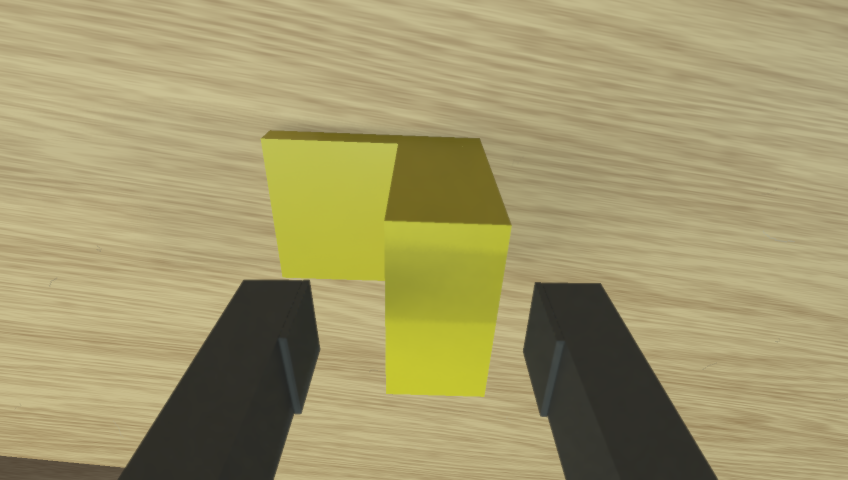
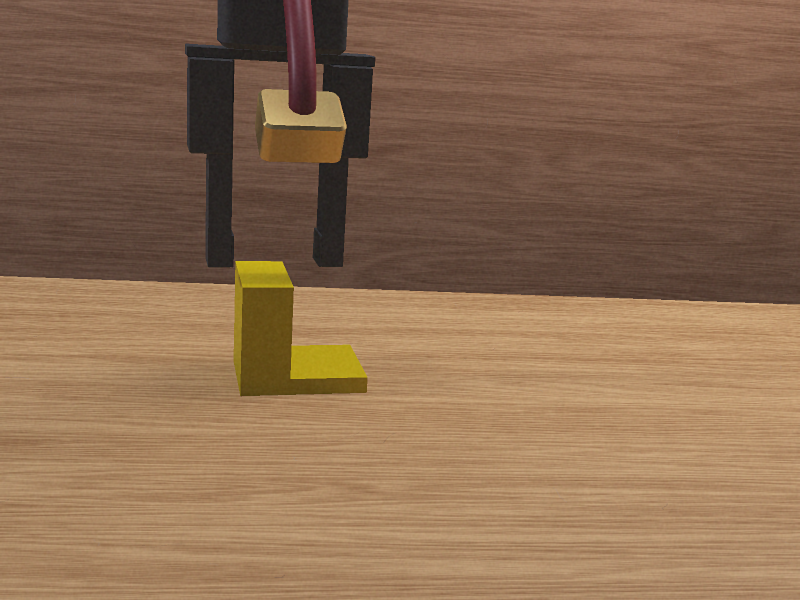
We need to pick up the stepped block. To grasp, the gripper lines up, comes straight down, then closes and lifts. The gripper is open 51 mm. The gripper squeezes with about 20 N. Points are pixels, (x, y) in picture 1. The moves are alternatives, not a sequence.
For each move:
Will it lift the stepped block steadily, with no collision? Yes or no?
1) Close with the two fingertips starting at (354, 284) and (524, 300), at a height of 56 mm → Yes
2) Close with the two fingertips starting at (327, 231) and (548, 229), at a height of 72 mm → No
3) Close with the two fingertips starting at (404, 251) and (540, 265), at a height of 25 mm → No
